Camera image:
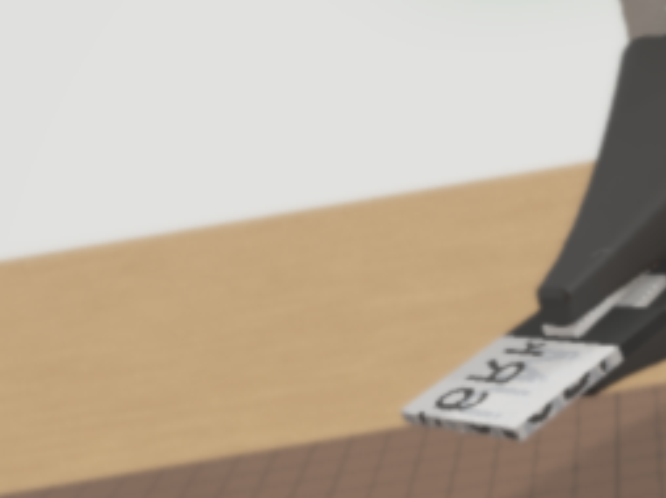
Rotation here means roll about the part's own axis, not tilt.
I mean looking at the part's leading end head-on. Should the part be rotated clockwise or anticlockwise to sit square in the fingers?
Clockwise
